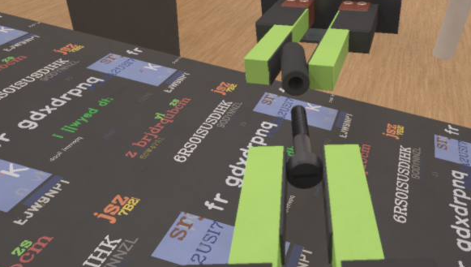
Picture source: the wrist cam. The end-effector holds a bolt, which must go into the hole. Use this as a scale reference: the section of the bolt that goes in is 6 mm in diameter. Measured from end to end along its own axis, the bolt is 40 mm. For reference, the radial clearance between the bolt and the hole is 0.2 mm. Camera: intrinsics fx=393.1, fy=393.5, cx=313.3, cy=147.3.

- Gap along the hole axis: 15.1 mm
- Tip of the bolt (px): (298, 111)
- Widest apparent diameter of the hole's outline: 15 px
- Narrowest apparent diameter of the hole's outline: 14 px
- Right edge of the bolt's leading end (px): (305, 110)
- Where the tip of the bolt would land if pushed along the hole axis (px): (296, 93)
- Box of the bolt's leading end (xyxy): [290, 104, 305, 117]
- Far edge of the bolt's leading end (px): (298, 117)
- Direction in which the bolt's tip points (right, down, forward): [-0.09, -0.58, 0.81]
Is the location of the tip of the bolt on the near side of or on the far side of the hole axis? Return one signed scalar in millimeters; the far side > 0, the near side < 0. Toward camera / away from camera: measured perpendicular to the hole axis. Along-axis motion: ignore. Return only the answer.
4.3
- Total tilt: 0°
